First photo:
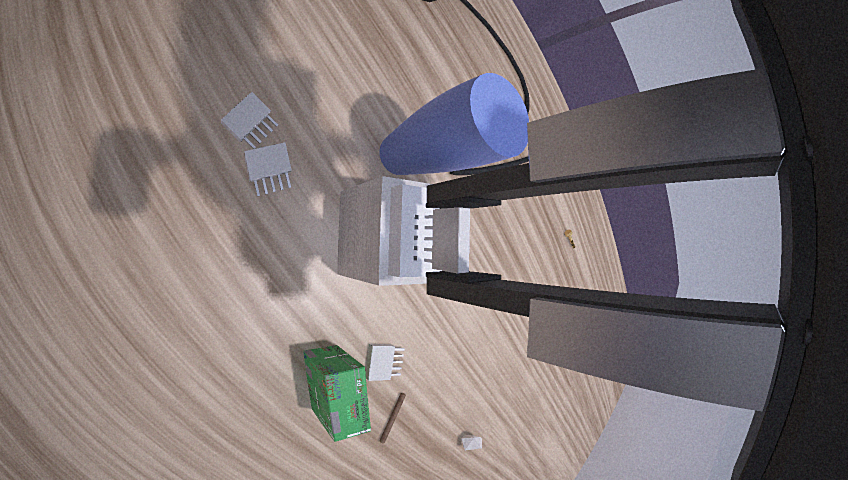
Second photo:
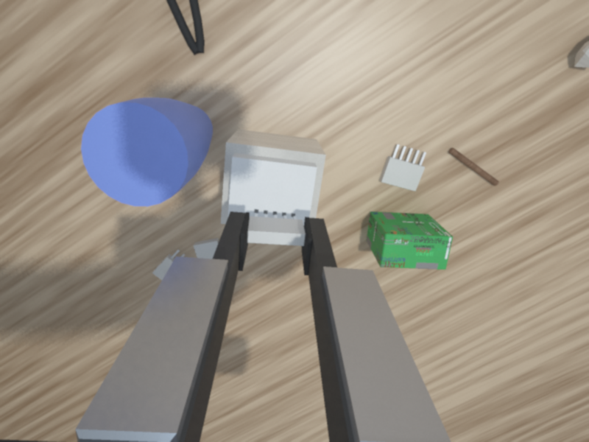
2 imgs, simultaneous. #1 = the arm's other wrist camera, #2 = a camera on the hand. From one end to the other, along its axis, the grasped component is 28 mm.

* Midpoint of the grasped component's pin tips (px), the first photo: (425, 238)
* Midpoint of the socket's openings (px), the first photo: (416, 237)
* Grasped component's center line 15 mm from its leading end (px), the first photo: (444, 239)
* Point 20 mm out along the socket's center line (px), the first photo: (441, 237)
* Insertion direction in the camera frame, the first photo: [-0.58, 0.00, 0.82]
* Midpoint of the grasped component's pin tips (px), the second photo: (275, 216)
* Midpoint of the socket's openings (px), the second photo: (274, 213)
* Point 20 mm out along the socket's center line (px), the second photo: (274, 226)
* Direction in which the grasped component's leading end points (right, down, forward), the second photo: [-0.06, -0.38, 0.92]
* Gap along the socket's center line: 7 mm
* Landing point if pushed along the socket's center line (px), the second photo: (275, 212)
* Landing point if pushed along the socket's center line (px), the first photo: (417, 238)

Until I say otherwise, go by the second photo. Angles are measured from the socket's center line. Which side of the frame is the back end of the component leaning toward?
Right

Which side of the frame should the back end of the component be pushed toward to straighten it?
Left

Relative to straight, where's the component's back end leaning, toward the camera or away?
It's leaning away from the camera.

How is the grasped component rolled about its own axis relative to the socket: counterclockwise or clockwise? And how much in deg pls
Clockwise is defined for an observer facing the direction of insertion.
Counterclockwise, 2.1°

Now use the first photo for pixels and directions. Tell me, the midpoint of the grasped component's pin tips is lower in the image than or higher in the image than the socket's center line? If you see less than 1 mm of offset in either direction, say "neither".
neither
